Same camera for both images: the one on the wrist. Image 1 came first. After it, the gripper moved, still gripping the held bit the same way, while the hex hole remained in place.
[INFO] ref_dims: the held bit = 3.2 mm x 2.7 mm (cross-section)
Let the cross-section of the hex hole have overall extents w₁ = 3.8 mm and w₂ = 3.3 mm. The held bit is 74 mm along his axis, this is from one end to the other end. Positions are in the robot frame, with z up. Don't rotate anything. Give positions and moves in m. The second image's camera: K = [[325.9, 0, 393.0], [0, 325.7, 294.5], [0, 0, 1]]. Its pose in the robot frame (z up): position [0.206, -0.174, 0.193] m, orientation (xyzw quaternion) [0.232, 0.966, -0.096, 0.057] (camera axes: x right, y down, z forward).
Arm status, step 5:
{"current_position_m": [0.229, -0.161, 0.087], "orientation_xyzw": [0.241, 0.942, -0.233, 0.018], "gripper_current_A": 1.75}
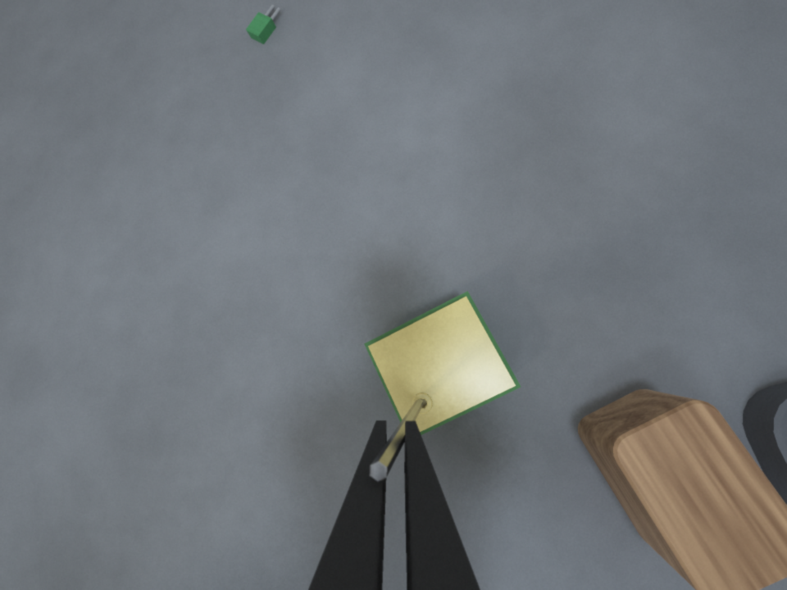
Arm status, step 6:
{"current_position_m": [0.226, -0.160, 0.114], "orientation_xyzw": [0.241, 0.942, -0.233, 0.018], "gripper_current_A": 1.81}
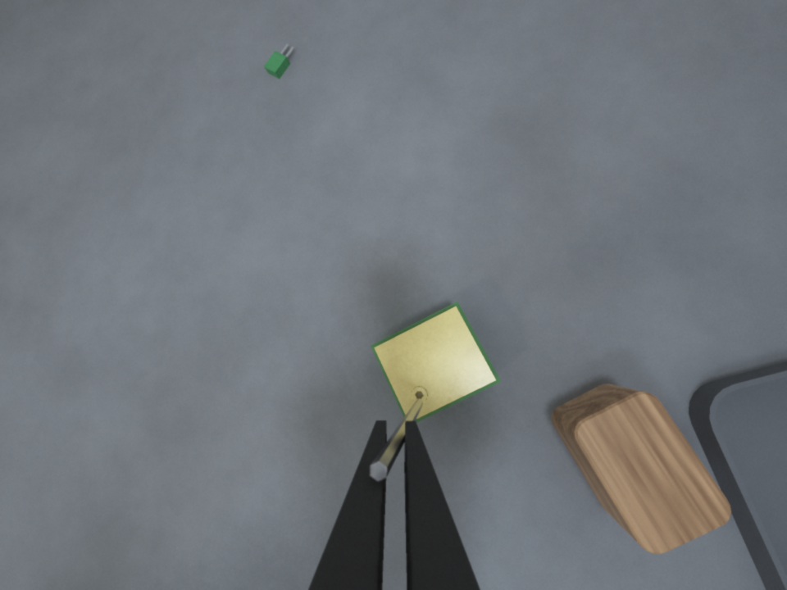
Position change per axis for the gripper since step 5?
[-0.003, 0.001, 0.027]
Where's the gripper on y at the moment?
-0.160 m
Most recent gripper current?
1.81 A
